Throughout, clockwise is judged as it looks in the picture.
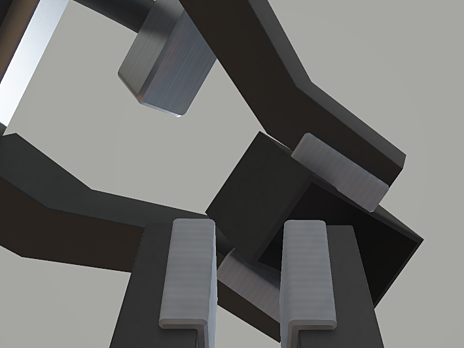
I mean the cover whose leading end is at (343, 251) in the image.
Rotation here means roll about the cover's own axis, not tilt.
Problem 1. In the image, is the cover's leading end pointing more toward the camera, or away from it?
toward
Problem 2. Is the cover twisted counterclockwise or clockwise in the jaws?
clockwise
